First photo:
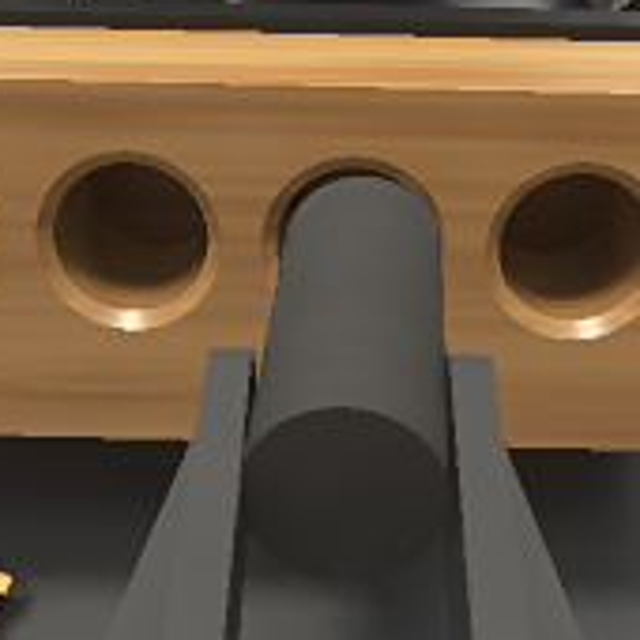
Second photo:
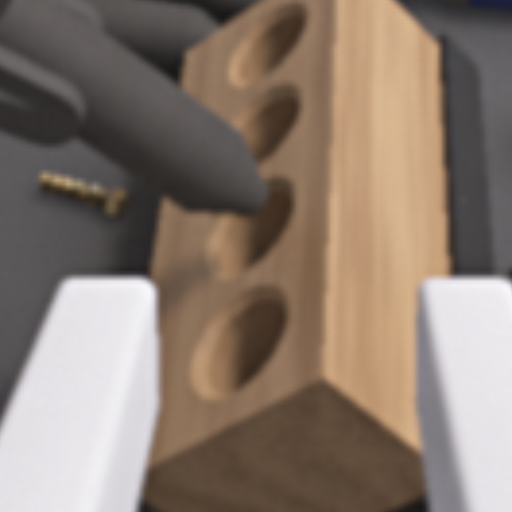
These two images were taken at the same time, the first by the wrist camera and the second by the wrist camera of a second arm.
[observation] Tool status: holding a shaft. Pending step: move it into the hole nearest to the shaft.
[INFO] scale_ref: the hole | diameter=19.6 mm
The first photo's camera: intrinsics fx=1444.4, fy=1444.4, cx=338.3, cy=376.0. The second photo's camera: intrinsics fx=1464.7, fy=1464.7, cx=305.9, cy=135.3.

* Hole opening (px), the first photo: (353, 247)
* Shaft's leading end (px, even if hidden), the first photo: (366, 211)
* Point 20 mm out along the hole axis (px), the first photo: (354, 303)
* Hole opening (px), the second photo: (250, 226)
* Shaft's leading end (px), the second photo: (255, 201)
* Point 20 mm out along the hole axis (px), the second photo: (176, 166)
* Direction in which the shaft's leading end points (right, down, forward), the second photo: [0.74, 0.55, 0.39]
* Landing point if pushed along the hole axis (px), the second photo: (274, 217)
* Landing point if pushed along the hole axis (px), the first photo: (366, 199)
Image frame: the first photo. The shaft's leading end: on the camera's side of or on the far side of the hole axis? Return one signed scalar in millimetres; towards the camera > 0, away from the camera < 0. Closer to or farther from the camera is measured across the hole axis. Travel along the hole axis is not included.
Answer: 6.1
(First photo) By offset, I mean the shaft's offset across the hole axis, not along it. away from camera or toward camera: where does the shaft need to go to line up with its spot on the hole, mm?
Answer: away from camera, 6.1 mm
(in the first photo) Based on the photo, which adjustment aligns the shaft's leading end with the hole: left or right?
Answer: Left
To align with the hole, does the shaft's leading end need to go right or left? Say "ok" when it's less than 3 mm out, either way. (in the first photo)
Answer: ok
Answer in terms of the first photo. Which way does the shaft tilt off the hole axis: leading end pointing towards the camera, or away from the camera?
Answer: Towards
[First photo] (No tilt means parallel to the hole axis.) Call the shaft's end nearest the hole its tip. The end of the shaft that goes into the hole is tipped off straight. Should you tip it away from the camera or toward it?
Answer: away
